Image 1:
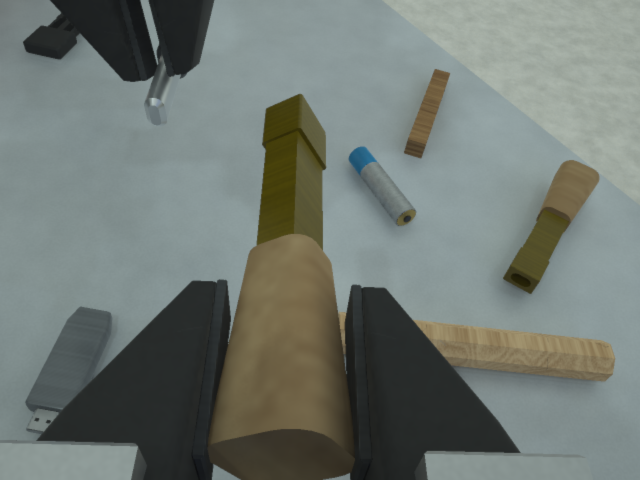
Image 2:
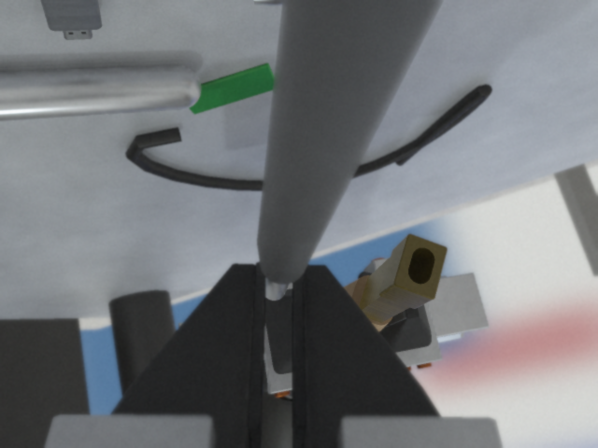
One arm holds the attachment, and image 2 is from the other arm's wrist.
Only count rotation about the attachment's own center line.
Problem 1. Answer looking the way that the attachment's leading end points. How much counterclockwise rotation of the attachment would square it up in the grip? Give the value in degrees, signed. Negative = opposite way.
-30
